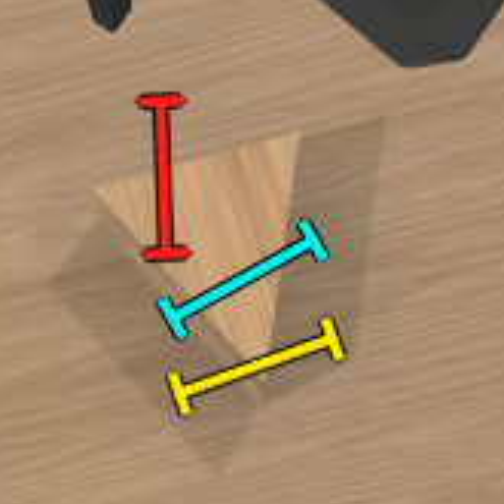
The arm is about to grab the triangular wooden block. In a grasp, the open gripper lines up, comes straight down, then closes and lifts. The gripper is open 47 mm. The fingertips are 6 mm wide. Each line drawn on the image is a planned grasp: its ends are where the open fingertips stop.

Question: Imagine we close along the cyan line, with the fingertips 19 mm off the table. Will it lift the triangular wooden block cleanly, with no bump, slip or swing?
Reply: Yes
